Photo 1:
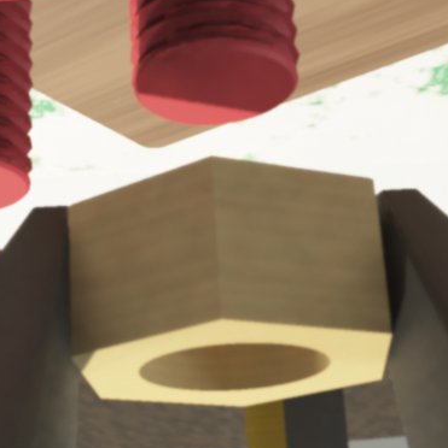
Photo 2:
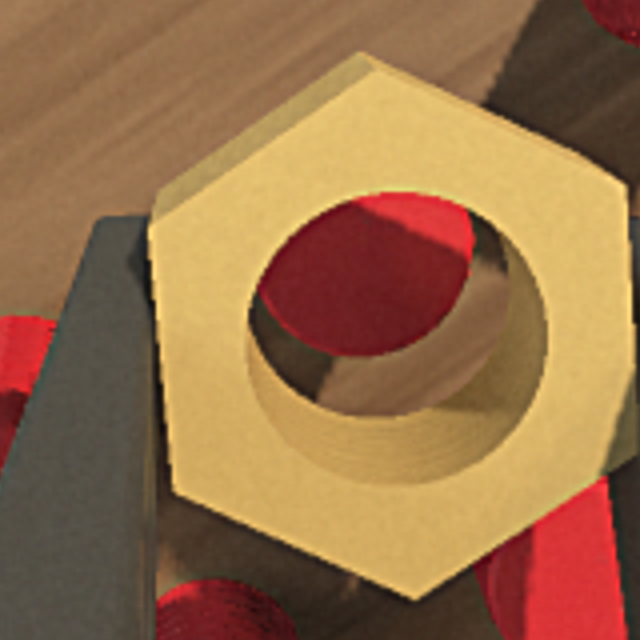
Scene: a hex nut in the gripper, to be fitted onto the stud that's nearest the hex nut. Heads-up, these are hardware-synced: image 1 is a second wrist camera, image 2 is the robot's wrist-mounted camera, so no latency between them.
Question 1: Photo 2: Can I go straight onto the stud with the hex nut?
Yes. It's lined up and straight, so push it straight on.
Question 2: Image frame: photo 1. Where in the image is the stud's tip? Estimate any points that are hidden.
(216,90)
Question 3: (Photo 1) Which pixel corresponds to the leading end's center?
(224,221)
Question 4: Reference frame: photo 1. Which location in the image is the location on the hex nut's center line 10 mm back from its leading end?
(231,328)
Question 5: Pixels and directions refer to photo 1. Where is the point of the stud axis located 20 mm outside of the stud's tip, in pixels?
(228,293)
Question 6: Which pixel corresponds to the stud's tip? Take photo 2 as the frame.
(361,251)
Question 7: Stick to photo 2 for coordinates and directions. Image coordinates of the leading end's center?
(376,290)
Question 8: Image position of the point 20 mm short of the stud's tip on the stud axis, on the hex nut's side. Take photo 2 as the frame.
(386,315)
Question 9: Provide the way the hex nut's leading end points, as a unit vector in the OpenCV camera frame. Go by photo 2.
[0.00, -0.18, 0.98]
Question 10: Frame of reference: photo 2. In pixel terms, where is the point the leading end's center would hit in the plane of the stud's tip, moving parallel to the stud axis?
(361,250)
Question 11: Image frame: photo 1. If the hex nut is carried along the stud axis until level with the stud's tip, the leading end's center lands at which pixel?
(216,90)
